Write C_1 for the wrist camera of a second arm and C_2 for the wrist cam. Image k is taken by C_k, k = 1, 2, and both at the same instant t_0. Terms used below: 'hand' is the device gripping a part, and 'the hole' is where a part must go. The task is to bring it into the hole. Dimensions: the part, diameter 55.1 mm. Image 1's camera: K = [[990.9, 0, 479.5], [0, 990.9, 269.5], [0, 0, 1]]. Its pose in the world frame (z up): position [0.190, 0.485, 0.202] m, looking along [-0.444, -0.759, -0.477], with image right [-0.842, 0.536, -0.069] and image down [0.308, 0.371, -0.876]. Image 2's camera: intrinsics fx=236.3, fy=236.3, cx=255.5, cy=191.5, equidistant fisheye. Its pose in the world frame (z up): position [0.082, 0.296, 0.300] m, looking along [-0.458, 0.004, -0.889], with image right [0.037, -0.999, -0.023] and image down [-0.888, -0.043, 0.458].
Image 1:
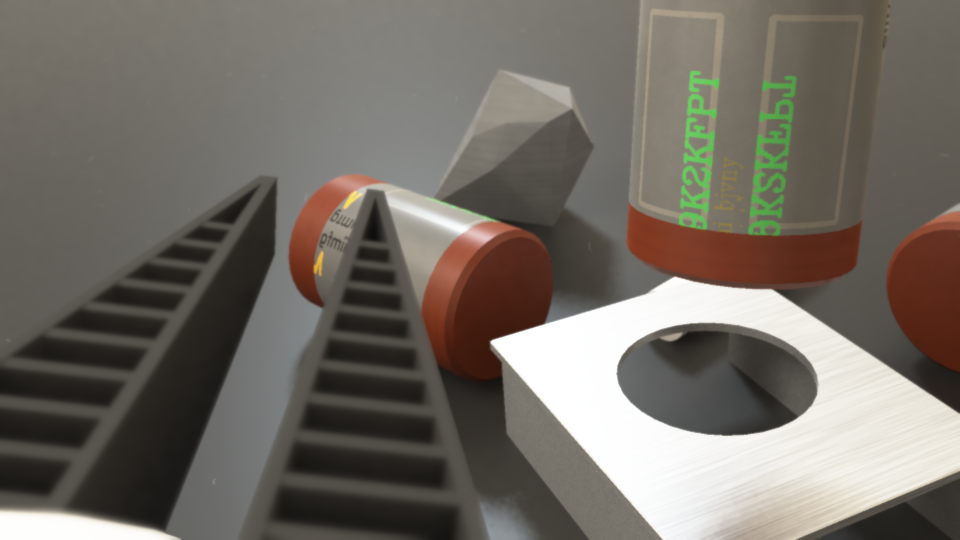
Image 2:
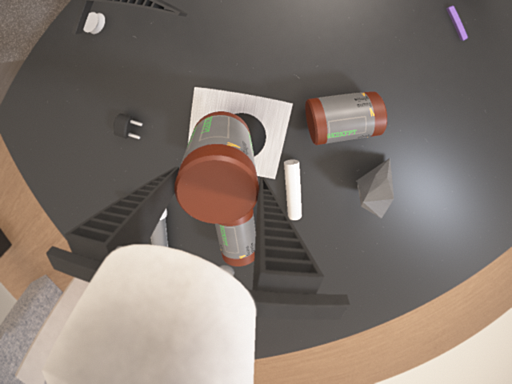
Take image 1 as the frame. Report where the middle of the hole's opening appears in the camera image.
[715, 374]
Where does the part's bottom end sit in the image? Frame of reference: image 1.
[738, 256]
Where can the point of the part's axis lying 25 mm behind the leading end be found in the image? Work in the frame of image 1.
[747, 157]
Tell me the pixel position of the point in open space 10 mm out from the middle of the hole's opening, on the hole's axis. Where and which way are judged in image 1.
[716, 345]
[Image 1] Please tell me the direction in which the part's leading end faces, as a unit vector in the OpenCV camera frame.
[-0.01, 0.95, 0.30]
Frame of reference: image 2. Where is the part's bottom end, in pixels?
[221, 138]
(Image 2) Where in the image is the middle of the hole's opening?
[241, 137]
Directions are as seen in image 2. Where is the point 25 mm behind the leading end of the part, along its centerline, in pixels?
[220, 150]
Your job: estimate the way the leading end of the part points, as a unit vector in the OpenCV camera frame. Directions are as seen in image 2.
[-0.09, -0.60, 0.79]
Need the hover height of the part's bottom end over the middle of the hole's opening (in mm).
48.5
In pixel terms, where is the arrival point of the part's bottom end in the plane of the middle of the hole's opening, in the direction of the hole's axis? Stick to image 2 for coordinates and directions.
[228, 127]
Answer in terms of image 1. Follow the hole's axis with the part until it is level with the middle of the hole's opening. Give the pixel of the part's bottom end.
[728, 414]
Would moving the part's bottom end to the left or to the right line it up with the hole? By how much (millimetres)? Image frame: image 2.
15.4 mm right
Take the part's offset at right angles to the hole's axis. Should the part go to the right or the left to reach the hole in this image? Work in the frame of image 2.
The right
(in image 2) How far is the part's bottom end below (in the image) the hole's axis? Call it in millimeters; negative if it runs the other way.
-11.2
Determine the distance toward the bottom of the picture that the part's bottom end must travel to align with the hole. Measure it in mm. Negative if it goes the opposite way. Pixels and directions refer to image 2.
11.2
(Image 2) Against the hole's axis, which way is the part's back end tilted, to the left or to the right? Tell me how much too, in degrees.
6 degrees right
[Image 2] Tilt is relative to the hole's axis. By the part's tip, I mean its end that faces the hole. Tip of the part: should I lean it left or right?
Right.
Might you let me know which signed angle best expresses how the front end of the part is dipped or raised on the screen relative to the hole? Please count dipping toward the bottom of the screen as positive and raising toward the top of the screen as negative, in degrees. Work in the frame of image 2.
-10°
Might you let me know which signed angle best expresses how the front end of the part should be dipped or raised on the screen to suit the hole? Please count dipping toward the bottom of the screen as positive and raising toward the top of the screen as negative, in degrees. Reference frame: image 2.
+10°
